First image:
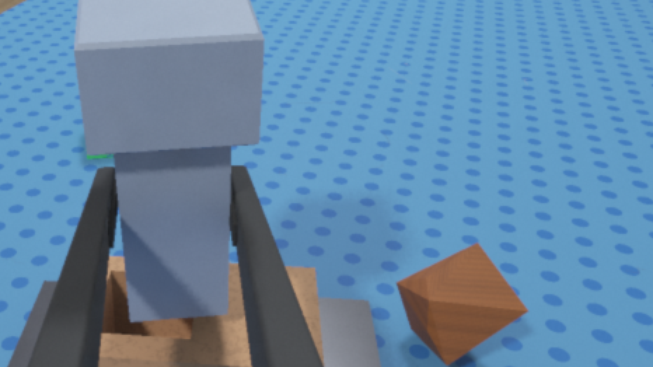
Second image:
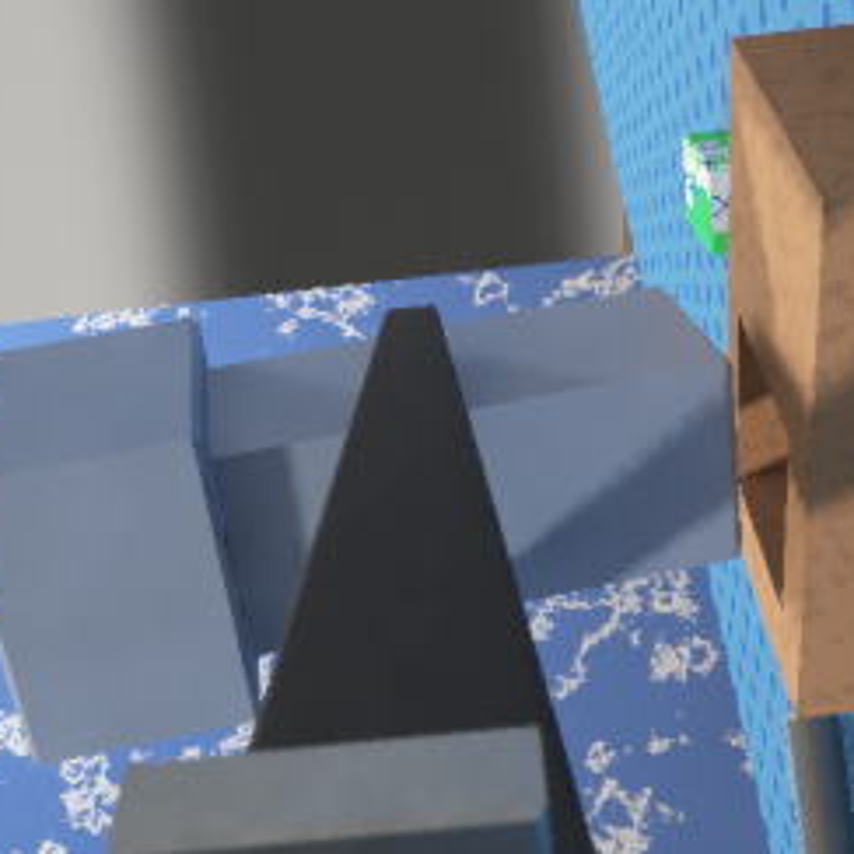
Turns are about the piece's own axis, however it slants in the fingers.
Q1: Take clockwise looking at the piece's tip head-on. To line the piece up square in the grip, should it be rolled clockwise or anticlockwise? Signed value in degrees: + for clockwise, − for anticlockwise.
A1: -3
